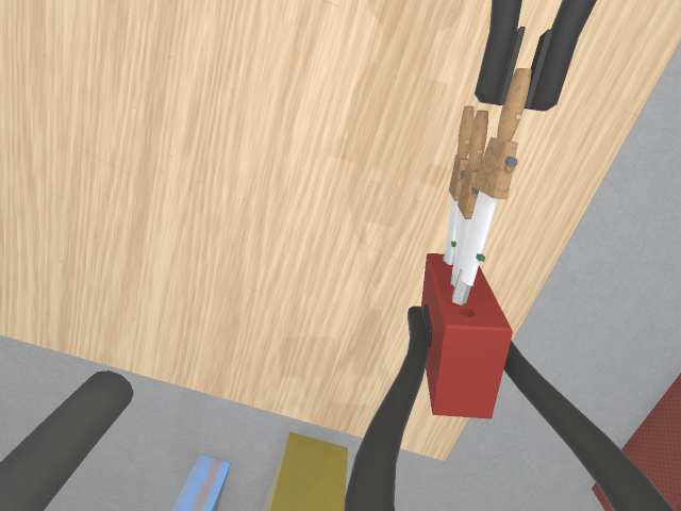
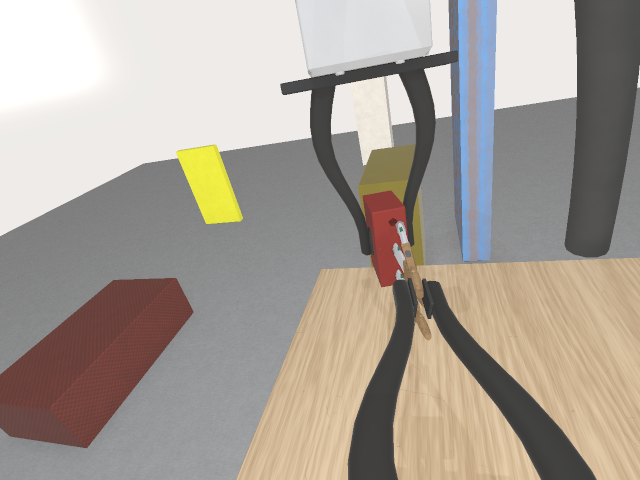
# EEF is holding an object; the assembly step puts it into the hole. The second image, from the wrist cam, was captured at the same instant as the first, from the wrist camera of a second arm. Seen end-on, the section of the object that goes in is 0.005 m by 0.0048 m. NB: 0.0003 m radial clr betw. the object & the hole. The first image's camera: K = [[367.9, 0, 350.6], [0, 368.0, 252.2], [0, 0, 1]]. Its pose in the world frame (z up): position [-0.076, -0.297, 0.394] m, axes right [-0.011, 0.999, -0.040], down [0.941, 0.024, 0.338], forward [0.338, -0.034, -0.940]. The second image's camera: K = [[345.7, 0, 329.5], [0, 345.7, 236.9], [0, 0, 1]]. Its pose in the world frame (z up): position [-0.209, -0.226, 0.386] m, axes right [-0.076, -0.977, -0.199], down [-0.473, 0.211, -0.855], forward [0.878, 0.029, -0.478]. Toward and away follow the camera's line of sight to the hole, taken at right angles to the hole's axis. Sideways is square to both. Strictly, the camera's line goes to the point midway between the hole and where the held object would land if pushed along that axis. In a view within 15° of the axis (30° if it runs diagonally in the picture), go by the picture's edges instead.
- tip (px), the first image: (458, 301)
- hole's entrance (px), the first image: (467, 311)
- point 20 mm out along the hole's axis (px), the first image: (476, 259)
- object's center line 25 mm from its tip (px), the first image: (477, 232)
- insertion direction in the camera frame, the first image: [-0.01, 0.90, 0.43]
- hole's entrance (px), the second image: (393, 222)
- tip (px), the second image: (399, 224)
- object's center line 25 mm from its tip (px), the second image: (405, 243)
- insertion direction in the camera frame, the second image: [-0.06, -0.38, 0.92]
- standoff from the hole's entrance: 3.7 mm
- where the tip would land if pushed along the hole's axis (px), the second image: (398, 222)
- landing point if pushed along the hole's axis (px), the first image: (456, 310)
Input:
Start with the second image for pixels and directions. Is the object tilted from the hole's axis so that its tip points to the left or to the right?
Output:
right
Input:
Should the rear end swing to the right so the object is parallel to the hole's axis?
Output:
yes
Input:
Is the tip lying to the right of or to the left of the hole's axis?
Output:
right
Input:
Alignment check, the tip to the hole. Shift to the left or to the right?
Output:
left
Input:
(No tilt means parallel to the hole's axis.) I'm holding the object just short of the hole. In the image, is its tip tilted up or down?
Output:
Up
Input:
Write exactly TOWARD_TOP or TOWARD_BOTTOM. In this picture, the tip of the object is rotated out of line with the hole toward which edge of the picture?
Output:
TOWARD_TOP
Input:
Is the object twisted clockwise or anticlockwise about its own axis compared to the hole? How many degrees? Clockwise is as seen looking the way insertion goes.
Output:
Unclear from this view: somewhere between 15° clockwise and 16° anticlockwise. I'd look again from closer, or from another side.
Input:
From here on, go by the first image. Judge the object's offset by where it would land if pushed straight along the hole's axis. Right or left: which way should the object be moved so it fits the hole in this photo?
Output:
right
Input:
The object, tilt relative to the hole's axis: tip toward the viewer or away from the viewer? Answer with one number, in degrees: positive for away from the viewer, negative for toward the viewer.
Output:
-6
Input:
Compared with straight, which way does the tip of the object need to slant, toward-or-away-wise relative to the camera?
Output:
Away from the camera
